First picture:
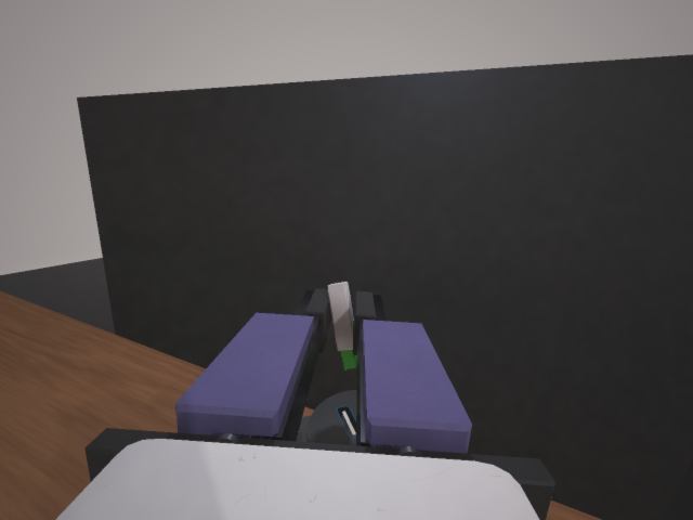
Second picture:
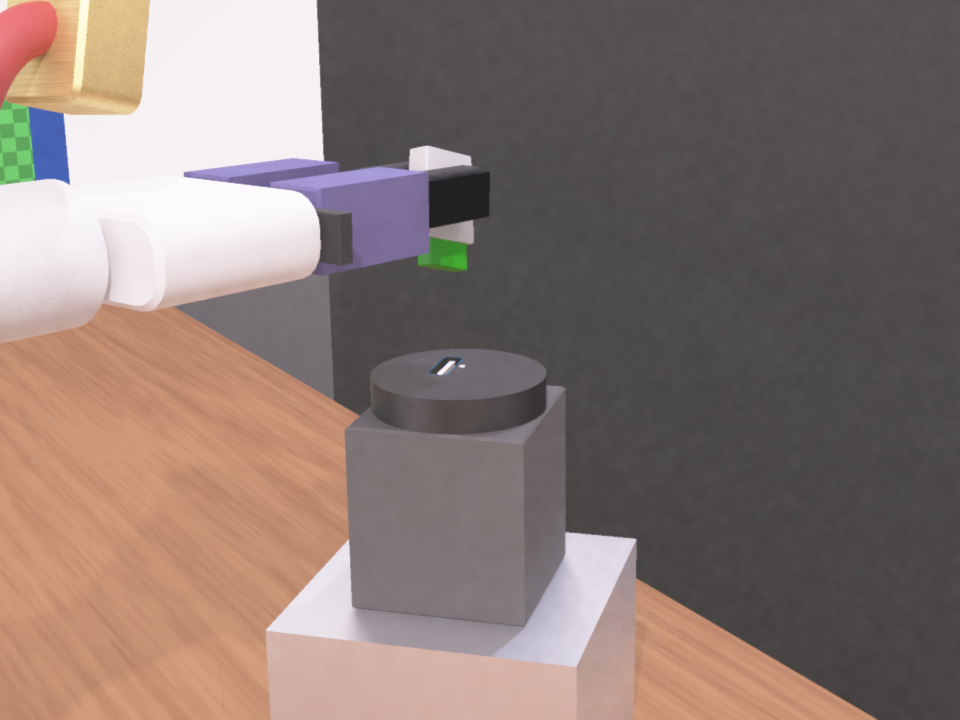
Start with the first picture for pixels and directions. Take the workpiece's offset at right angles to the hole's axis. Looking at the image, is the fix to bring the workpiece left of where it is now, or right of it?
The fix is to bring it right.

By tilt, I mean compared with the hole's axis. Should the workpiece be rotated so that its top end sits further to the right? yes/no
yes

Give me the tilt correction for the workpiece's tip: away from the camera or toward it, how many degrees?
Away from the camera, 16.8°

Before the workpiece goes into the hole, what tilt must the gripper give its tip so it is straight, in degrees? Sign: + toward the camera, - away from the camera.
-16.8°

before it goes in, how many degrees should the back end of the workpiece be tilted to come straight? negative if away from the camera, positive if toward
+16.8°

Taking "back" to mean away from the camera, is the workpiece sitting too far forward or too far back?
too far back
